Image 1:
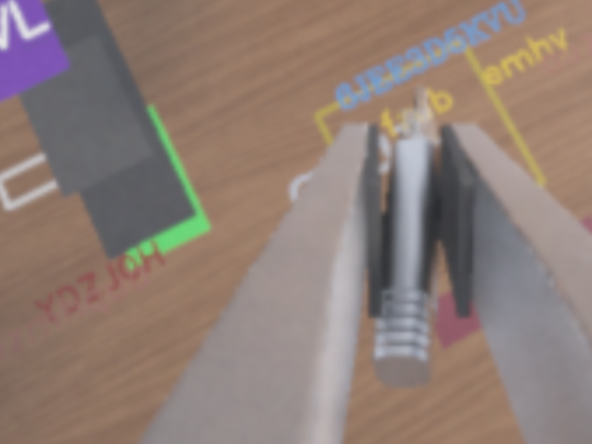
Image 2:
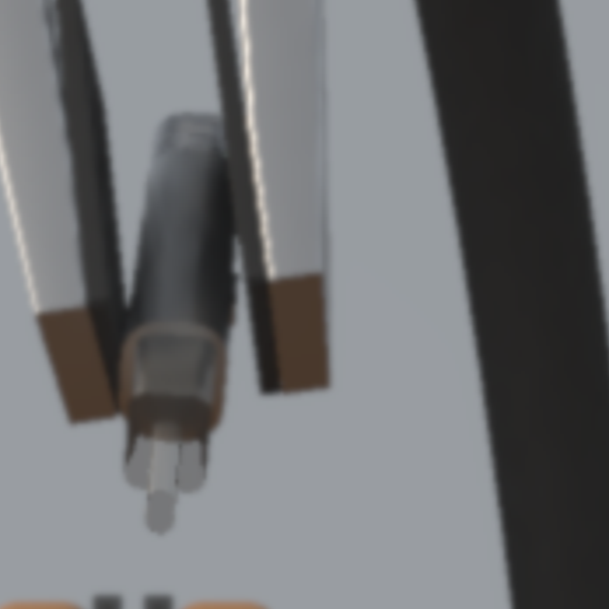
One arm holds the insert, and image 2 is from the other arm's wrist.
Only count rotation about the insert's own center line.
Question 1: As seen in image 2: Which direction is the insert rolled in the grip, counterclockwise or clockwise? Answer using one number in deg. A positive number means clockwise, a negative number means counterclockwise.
11
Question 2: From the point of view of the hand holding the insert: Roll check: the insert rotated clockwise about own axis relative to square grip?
No
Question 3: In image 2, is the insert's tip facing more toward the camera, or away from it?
Toward
